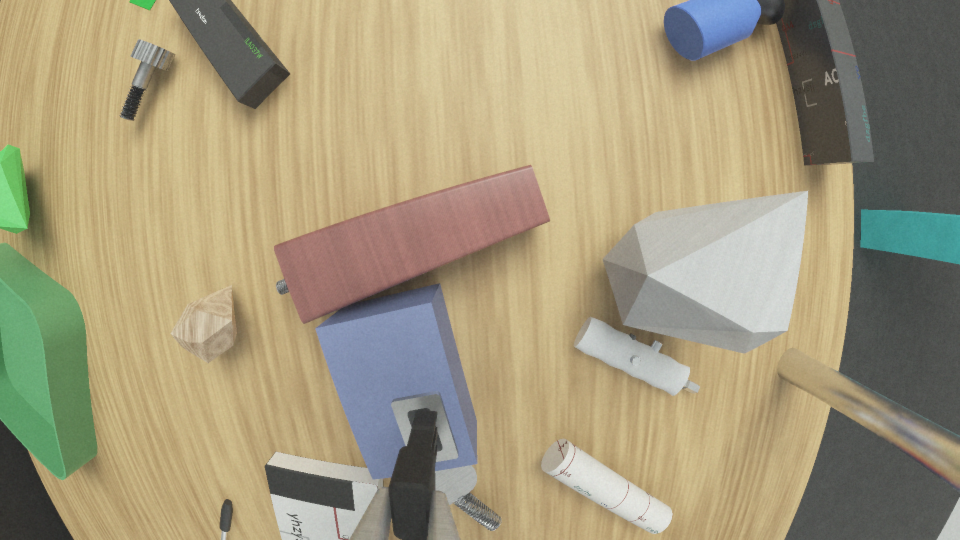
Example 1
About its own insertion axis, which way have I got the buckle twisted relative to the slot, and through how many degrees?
Clockwise, through 15 degrees.
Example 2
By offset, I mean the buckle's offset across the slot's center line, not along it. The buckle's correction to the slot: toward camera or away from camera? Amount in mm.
Away from camera, 2.8 mm.
